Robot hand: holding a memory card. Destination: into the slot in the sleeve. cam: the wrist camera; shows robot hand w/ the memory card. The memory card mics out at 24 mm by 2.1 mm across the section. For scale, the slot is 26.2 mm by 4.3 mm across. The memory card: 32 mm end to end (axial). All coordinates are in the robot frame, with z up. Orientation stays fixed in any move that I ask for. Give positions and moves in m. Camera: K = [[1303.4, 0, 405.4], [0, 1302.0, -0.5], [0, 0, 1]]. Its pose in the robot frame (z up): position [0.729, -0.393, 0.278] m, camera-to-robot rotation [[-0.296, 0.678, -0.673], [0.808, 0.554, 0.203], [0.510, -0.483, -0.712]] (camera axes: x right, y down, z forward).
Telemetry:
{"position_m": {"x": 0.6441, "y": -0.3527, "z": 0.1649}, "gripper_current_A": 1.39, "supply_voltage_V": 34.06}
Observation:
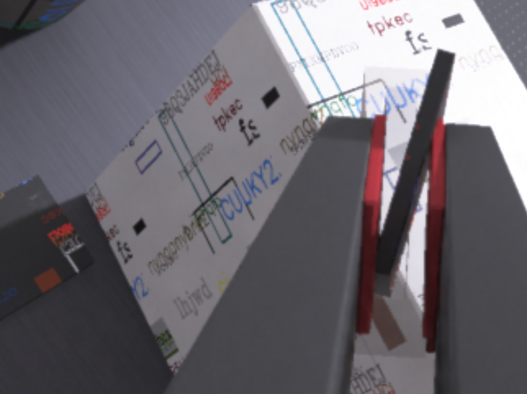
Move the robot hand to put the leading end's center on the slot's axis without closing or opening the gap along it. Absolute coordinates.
{"x": 0.6401, "y": -0.3560, "z": 0.1641}
